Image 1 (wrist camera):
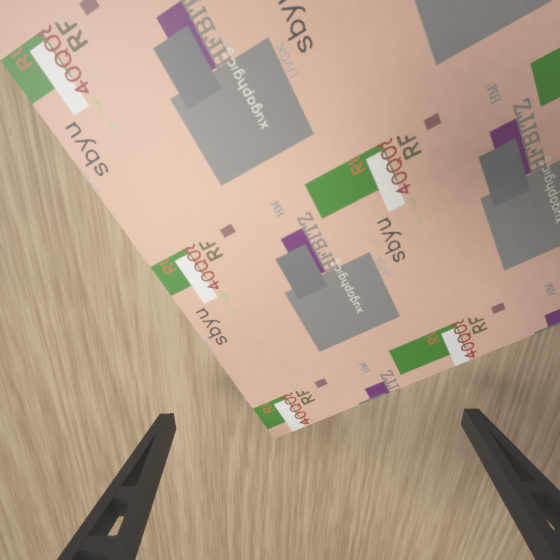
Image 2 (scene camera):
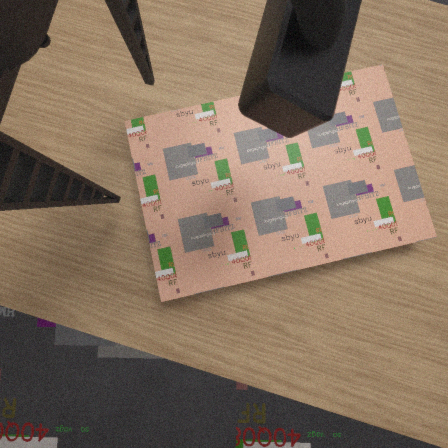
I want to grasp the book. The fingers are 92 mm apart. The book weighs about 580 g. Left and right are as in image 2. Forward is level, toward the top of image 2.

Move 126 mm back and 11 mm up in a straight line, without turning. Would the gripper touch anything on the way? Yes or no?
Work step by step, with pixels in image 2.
Path of the gripper's tip: (133, 139) to (121, 309)
Height above the table: 28 mm to 39 mm
Nothing is in the way.
Answer: No
